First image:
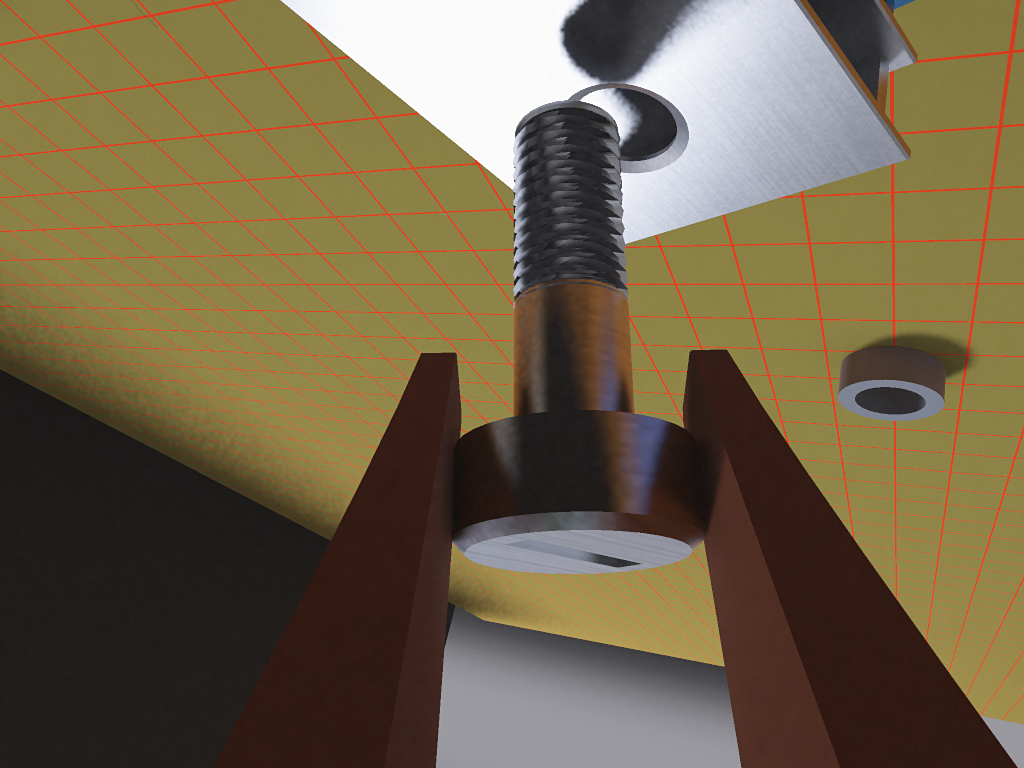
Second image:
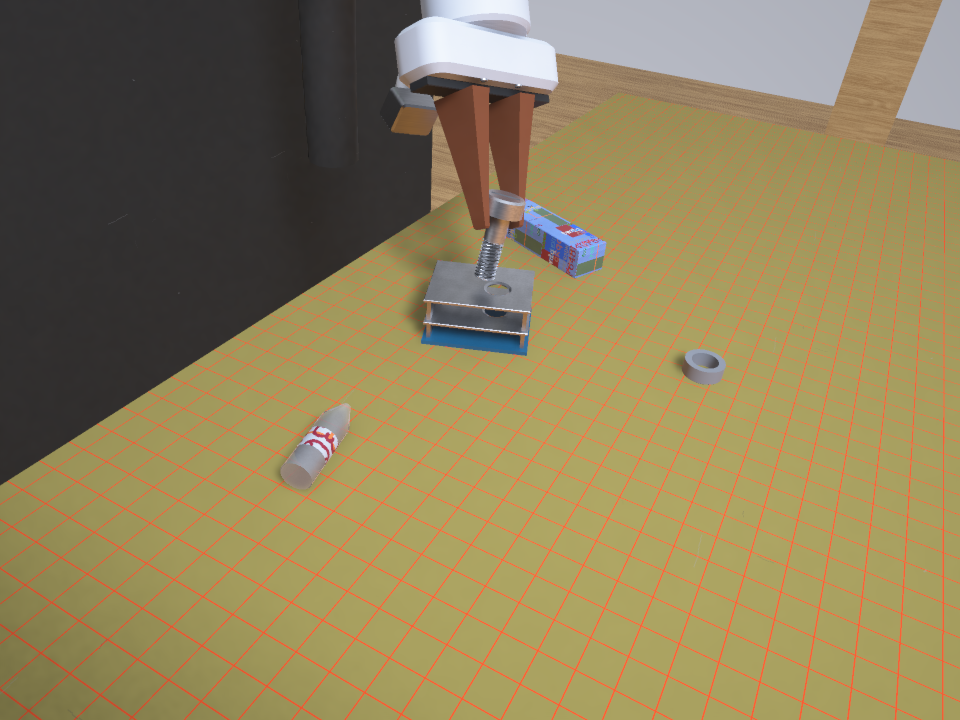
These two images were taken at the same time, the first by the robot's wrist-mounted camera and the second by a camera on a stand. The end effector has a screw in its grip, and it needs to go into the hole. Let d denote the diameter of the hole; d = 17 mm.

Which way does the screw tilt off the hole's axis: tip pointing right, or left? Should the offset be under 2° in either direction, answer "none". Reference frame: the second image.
Left
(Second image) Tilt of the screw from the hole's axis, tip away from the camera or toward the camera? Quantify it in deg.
9° toward
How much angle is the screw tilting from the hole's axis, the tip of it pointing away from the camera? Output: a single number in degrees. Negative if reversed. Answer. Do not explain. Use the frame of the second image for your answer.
-9
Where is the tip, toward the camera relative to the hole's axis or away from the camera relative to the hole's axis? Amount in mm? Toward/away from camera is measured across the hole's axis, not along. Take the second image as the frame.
0.5 mm away
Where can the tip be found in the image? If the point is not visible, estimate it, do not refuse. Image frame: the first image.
(566, 133)
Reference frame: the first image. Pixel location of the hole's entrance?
(622, 131)
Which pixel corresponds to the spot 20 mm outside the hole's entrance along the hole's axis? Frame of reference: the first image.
(598, 235)
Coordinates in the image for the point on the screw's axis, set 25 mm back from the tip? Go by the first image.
(570, 282)
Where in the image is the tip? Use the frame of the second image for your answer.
(484, 276)
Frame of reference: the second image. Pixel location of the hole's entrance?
(497, 288)
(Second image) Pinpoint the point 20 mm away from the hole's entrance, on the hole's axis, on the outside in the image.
(499, 264)
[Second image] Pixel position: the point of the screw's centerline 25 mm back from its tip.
(492, 245)
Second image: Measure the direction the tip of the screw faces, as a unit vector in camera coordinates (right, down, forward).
[-0.24, 0.86, 0.45]
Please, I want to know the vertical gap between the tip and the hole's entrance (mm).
8.7
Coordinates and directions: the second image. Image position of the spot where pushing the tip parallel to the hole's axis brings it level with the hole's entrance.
(483, 286)
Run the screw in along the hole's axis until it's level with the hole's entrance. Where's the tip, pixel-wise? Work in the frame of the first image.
(577, 88)
